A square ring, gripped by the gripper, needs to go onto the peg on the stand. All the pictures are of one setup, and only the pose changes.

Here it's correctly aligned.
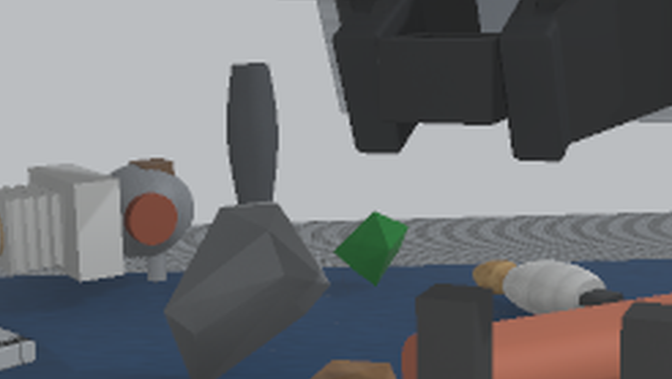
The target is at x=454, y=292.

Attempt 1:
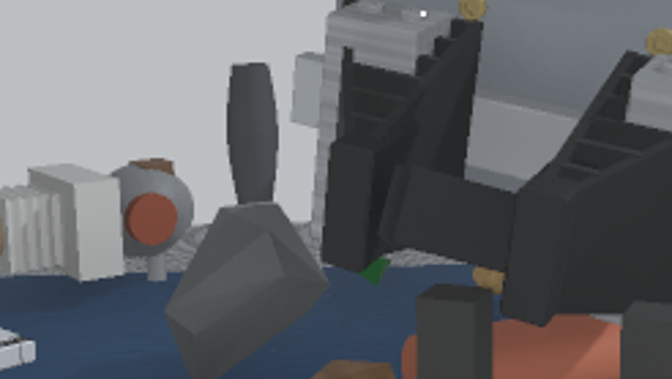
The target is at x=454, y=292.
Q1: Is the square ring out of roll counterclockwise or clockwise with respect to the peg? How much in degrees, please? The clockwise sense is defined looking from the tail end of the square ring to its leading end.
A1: 29.0° counterclockwise
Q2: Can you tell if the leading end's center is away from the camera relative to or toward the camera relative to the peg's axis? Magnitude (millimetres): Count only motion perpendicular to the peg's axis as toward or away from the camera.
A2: 0.8 mm away
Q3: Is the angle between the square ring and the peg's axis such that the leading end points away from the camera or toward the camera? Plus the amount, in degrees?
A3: 11.8° toward
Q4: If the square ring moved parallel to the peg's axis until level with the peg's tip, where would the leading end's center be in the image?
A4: x=438, y=291
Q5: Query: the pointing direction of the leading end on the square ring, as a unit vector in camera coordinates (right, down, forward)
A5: [-0.26, 0.97, 0.02]

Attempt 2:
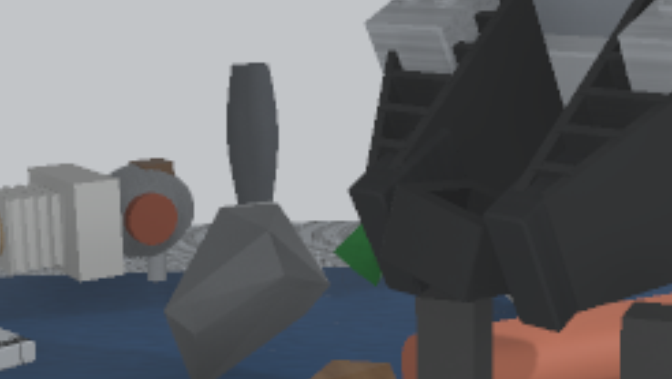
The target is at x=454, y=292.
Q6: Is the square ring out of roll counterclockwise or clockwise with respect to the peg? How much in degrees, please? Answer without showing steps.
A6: 21.2° clockwise
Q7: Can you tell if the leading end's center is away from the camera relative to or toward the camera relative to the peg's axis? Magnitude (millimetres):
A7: 0.2 mm away
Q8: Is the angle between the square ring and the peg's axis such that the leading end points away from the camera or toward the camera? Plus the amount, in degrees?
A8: 5.2° away
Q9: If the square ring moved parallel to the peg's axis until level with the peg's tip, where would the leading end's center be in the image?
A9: x=456, y=292
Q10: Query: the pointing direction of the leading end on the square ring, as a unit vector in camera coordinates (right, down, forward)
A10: [-0.21, 0.93, 0.30]

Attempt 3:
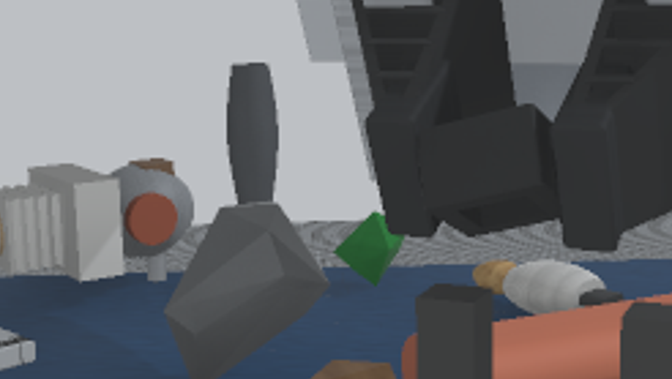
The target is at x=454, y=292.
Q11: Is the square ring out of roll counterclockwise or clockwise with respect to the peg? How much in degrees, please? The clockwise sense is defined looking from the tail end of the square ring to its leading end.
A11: 1.0° clockwise
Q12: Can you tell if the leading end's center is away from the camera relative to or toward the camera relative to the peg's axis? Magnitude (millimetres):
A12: 9.4 mm toward
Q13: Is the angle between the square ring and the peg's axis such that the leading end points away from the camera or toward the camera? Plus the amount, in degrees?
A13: 29.1° toward
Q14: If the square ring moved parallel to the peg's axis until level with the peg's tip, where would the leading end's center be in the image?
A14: x=502, y=310
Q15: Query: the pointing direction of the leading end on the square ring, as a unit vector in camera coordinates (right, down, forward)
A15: [0.07, 0.95, -0.31]

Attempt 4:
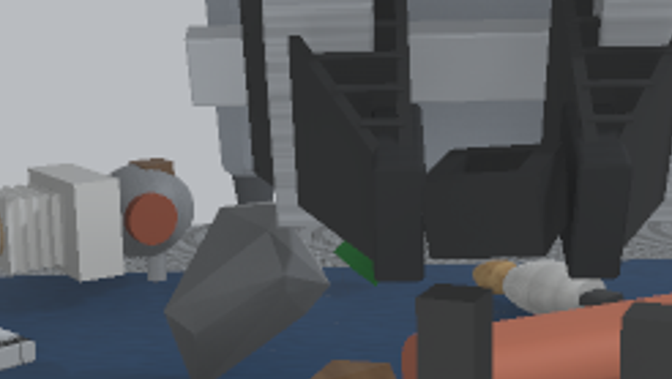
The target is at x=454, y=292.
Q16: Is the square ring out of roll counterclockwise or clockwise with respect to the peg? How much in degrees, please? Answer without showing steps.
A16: 2.0° counterclockwise
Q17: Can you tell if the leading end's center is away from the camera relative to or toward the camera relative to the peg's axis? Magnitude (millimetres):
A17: 2.8 mm toward
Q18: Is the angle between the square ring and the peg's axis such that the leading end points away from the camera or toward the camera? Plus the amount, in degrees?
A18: 6.0° away
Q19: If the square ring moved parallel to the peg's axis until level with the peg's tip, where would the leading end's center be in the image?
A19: x=501, y=297
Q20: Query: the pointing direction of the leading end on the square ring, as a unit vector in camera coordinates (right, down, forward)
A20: [0.17, 0.95, 0.28]
